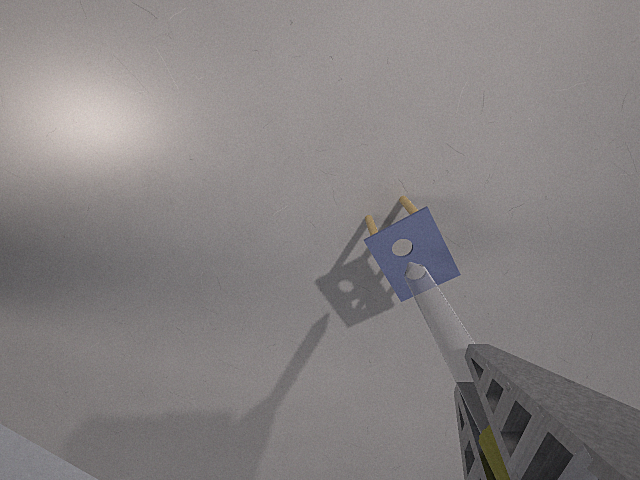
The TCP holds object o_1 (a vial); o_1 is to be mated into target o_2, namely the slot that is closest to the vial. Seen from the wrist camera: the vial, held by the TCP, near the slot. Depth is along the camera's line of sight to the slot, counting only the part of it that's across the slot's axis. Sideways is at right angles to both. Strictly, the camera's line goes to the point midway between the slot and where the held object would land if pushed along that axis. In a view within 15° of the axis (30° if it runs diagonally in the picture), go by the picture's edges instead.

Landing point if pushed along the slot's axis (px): x=402, y=249
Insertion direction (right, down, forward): [0.03, -0.41, 0.91]
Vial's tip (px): x=409, y=264
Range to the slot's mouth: 15.5 cm
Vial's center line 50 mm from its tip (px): x=455, y=344
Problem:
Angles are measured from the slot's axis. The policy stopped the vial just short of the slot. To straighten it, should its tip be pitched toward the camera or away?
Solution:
Its tip should be pitched away from the camera.
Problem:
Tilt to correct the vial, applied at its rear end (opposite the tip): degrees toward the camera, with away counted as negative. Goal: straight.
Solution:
2°
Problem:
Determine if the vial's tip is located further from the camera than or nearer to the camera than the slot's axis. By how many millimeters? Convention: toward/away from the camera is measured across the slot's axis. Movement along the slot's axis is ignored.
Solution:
Further, 0.5 mm
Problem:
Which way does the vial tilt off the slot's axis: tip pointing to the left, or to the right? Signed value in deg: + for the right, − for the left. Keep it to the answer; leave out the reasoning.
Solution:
-1
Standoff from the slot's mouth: 15.9 mm
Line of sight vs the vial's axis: 35°
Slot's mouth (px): x=402, y=248
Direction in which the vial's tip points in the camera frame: [0.00, -0.43, 0.90]
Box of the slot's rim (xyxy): [392, 238, 413, 257]
